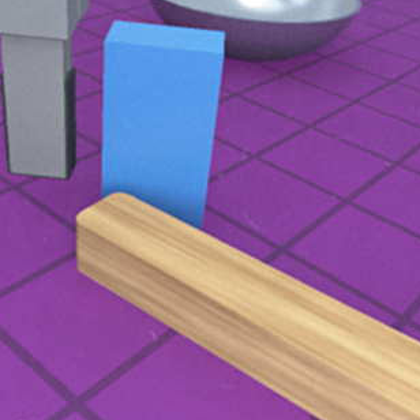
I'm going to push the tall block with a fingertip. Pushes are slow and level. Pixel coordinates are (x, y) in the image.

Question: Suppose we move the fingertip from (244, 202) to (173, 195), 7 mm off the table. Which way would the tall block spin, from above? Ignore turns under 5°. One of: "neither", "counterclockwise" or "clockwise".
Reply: neither
